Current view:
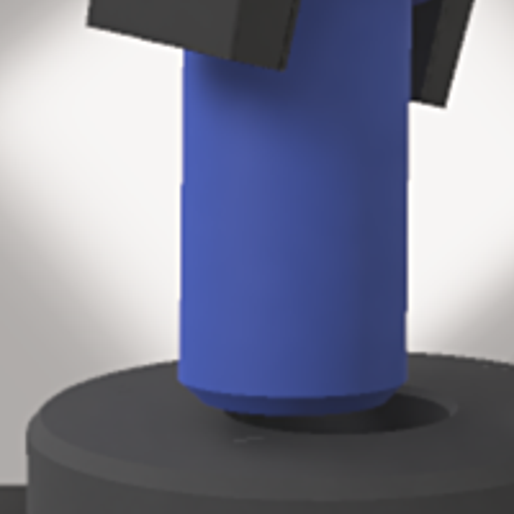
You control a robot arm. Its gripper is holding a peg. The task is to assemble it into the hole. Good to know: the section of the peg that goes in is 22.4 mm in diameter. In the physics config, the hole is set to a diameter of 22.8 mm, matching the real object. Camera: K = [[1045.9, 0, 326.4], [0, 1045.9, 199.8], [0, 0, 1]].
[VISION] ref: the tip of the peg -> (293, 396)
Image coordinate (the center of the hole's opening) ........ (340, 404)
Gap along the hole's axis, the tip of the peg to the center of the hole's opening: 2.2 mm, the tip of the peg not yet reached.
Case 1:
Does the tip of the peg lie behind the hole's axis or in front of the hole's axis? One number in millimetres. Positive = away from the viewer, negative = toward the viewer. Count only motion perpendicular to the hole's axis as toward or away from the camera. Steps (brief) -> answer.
Tip at (293, 396), hole at (340, 404)
Gap along the axis ≈ 2.2 mm
Pushed straight in, it lands at (293, 419)
Its miss has a component of 14.2 px toward the viewer
Scale that way ≈ 2.3 px/mm
Offset = 14.2 / 2.3 = 6.2 mm
Answer: -6.2
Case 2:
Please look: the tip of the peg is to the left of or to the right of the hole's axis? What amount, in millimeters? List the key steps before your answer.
Tip at (293, 396), hole at (340, 404)
Gap along the axis ≈ 2.2 mm
Pushed straight in, it lands at (293, 419)
Its miss has a component of 47.0 px to the left
Scale that way ≈ 9.88 px/mm
Offset = 47.0 / 9.88 = 4.8 mm
Answer: left, 4.8 mm
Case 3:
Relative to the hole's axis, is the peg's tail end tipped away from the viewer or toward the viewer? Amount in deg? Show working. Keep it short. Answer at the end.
If it were straight, the peg would be seen about 78° from end-on
It's seen about 80° from end-on
Its tail end leans 80 - 78 = 2° away from the viewer, so its tip points toward the viewer
Answer: away, 2°
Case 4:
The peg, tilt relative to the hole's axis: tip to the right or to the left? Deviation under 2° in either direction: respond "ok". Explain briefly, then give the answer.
Tip at (293, 396)
30 mm back along its center line: (296, 91)
If it were straight, that would be at (290, 90)
The difference has a component of 5.2 px to the right
At about 10.23 px/mm, that's 5.2 / 10.23 = 0.5 mm
Its tail end leans asin(0.5 / 30) = 1° that way, so its tip points to the left
Answer: ok
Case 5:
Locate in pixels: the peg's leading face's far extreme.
(294, 381)
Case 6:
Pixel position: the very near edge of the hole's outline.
(342, 432)
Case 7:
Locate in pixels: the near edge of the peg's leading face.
(290, 415)
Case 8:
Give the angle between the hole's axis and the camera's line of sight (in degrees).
77°
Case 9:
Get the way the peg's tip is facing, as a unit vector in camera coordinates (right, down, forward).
[-0.01, 1.00, -0.01]
